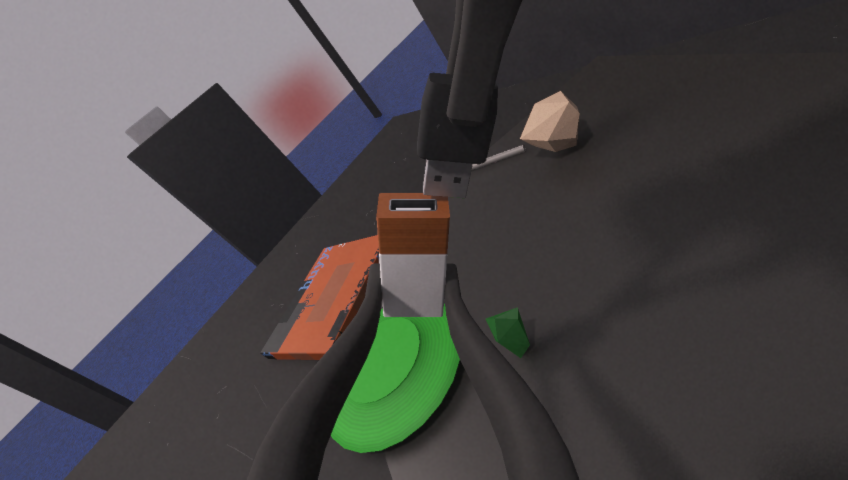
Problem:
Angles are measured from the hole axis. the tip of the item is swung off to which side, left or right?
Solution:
left
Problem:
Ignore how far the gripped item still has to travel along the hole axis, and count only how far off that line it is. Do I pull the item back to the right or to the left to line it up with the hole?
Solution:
left
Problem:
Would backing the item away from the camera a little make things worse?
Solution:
Yes
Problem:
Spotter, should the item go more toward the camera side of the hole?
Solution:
Yes
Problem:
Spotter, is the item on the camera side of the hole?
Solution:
No
